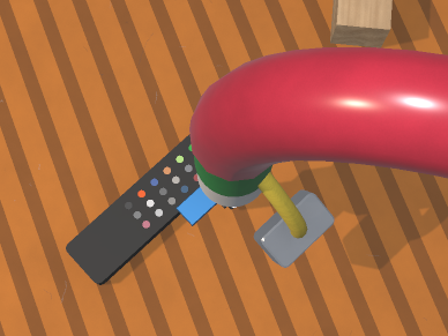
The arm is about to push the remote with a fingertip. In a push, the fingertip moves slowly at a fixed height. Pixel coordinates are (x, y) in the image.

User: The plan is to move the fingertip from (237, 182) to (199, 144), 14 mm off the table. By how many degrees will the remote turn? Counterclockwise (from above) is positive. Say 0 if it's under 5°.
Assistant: 21
